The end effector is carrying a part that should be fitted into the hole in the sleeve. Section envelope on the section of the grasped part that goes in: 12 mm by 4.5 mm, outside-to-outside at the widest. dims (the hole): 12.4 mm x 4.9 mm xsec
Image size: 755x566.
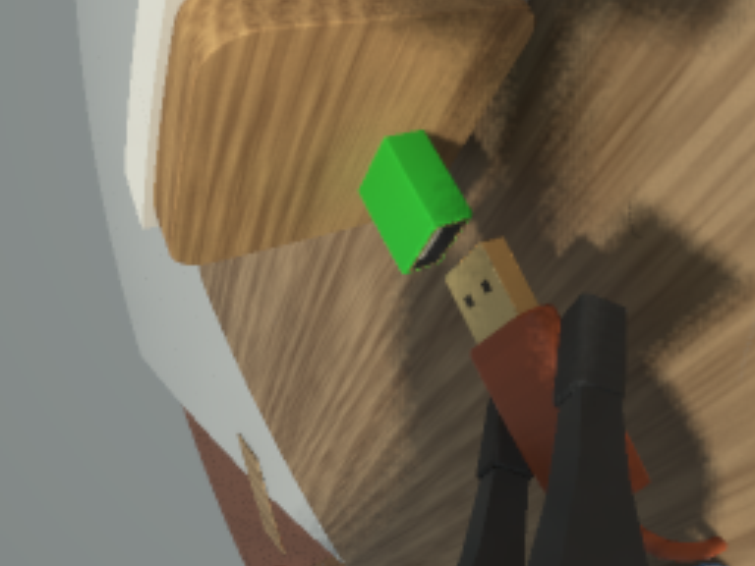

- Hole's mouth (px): x=437, y=246
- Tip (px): x=472, y=256
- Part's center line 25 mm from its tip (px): x=551, y=407
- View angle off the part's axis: 75°
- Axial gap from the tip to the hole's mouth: 3.4 mm
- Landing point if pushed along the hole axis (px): x=461, y=238
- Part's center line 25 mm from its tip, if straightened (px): x=565, y=399

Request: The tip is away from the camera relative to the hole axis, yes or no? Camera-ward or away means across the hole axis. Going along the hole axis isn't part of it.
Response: Yes
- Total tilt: 6°
